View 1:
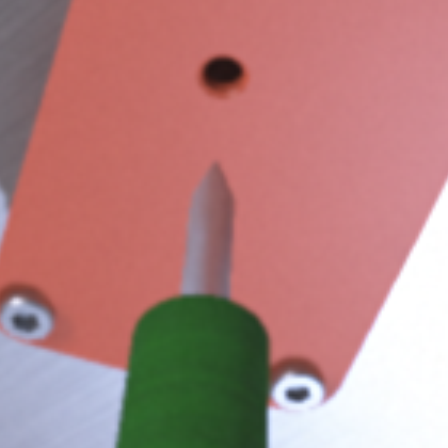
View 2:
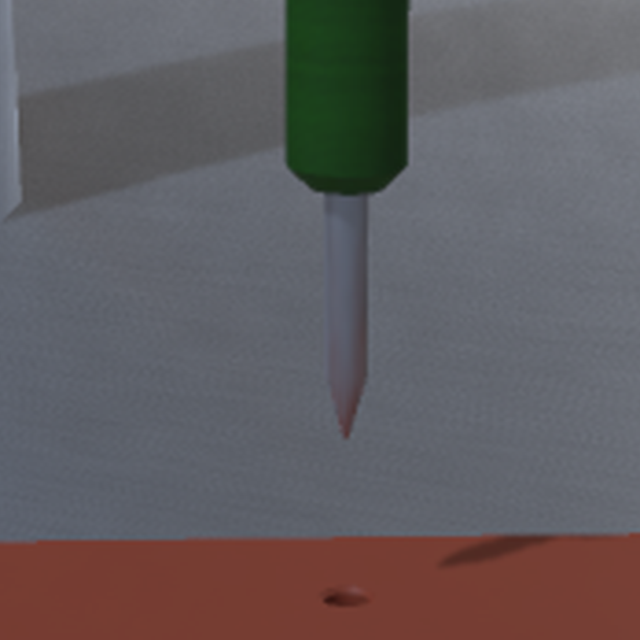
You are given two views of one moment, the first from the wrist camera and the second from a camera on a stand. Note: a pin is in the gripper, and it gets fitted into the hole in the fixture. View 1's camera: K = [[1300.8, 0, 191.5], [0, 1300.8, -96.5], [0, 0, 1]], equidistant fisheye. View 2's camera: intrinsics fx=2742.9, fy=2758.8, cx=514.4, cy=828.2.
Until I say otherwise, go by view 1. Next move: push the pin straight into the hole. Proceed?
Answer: Yes. It's lined up and straight, so guide it straight in.
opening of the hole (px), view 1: [222, 76]
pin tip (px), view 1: [215, 163]
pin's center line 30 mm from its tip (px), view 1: [197, 387]
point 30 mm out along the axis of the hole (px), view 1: [208, 259]
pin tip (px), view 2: [345, 437]
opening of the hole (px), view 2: [346, 596]
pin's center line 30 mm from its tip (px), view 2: [346, 109]
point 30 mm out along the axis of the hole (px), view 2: [346, 285]
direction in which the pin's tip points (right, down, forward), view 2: [-0.03, 0.91, 0.42]
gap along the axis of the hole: 0.0157 m
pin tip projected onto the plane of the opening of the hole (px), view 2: [346, 596]
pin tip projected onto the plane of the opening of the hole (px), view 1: [222, 77]
